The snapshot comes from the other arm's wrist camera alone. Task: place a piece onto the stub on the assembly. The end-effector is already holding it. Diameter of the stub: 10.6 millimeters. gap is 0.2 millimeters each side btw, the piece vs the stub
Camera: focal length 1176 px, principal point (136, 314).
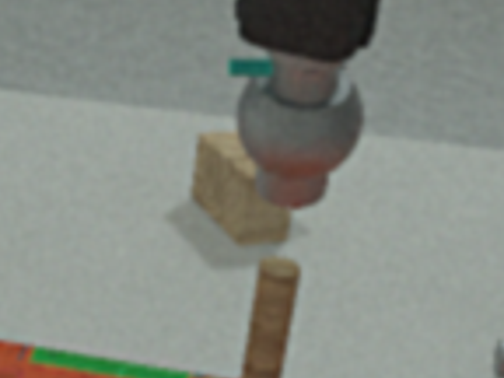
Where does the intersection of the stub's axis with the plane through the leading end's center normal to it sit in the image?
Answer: (297, 168)
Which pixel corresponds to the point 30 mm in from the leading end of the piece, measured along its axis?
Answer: (304, 76)
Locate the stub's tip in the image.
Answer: (280, 266)
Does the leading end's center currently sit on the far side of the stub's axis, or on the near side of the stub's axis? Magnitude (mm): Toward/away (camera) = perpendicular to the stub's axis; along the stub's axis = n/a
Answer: near side, 11.1 mm
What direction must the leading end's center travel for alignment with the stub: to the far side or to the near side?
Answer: far side
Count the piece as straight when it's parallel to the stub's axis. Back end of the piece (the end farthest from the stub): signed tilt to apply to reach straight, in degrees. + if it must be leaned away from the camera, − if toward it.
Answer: 18°
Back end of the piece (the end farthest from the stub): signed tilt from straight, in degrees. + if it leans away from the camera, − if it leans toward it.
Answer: -18°
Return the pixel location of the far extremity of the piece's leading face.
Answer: (294, 163)
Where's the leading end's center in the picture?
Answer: (291, 185)
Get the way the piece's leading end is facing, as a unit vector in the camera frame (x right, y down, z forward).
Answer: [0.00, 0.67, 0.74]
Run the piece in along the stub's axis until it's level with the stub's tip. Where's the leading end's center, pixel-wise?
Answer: (273, 286)
